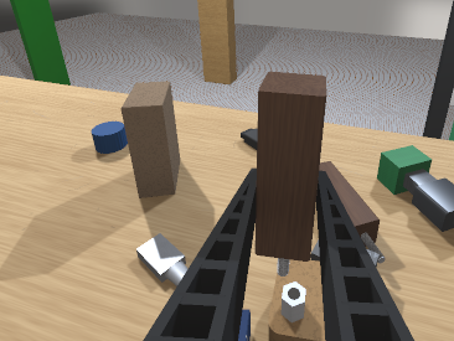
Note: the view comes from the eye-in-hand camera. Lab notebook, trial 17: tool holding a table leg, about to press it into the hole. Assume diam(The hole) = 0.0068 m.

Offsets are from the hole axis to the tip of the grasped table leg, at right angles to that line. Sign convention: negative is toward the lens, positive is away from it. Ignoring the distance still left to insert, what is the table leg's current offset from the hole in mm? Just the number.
-3.5

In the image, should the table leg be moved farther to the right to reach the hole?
Yes

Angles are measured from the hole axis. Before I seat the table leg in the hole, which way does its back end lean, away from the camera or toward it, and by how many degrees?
Away from the camera, by 2.8 degrees.

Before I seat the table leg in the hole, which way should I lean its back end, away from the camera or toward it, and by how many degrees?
Toward the camera, by 2.8 degrees.
